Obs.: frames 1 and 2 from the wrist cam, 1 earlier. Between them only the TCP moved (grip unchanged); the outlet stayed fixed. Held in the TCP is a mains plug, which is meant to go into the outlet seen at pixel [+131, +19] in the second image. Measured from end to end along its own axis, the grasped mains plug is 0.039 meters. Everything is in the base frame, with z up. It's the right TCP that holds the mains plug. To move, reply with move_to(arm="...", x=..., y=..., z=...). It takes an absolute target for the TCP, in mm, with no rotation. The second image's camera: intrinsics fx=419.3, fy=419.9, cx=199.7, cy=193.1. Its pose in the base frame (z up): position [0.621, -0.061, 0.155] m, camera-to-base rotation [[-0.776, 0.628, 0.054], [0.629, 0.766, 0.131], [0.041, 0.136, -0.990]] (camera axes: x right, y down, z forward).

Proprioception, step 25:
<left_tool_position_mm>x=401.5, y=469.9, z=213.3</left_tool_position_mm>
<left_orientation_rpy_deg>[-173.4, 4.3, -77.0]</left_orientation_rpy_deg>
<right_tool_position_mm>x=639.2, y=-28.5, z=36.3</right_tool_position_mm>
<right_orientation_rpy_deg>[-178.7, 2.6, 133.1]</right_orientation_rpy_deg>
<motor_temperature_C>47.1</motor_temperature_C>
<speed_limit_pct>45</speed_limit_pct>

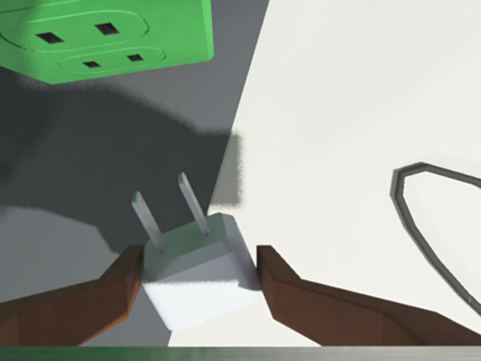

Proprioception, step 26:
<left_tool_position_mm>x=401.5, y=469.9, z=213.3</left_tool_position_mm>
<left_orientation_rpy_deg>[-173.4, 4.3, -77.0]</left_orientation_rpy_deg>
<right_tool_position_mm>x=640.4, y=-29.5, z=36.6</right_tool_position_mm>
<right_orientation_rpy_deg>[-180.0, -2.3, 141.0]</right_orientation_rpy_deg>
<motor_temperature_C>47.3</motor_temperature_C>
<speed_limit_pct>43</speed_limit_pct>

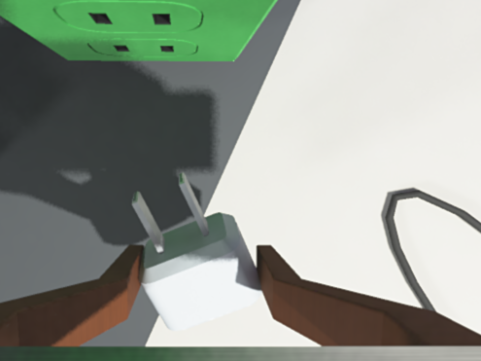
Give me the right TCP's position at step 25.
x=639.2, y=-28.5, z=36.3
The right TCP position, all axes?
x=640.4, y=-29.5, z=36.6
